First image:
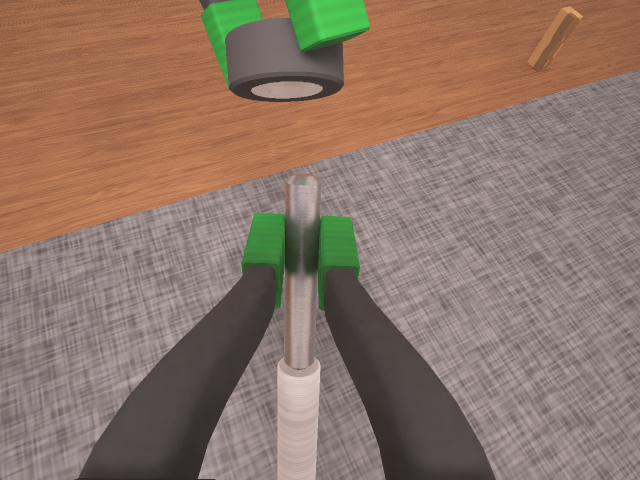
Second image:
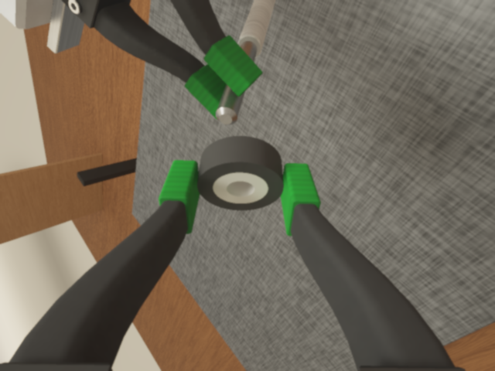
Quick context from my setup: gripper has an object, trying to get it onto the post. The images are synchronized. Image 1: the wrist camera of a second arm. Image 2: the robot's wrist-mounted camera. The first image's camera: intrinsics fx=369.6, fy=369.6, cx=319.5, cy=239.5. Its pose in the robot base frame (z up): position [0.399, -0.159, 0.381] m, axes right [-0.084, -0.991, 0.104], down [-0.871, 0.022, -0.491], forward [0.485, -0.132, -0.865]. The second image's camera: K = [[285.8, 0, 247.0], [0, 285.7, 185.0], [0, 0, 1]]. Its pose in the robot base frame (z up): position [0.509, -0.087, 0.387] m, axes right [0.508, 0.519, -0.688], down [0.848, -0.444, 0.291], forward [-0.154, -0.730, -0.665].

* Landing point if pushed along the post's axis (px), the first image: (286, 169)
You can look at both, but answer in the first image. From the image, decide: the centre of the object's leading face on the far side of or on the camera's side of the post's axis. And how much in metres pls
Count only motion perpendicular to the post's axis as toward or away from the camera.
0.0099 m to the far side
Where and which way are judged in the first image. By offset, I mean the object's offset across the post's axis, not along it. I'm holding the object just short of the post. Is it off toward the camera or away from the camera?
It's off away from the camera.
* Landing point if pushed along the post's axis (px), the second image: (250, 125)
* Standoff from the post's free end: 0.0212 m
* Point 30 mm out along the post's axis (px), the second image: (207, 173)
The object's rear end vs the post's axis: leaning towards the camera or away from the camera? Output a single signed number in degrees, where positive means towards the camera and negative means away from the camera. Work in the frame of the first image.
-9
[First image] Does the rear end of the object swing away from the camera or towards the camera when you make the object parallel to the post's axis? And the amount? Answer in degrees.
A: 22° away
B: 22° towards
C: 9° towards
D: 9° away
C
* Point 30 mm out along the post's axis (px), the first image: (306, 49)
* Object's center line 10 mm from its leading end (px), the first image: (284, 51)
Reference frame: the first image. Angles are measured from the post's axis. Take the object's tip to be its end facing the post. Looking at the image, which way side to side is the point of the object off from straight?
Right
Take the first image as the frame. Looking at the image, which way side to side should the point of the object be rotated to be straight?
Left
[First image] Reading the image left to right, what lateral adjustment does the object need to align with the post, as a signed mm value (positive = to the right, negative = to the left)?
+4.8 mm
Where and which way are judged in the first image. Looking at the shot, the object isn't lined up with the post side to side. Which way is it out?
Left
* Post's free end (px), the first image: (303, 174)
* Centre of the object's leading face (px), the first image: (287, 90)
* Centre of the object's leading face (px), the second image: (241, 162)
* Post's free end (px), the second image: (225, 119)
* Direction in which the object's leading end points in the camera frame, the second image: [0.01, -0.82, 0.57]
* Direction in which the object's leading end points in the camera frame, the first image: [0.05, 0.99, 0.17]
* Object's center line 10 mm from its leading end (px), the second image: (240, 184)
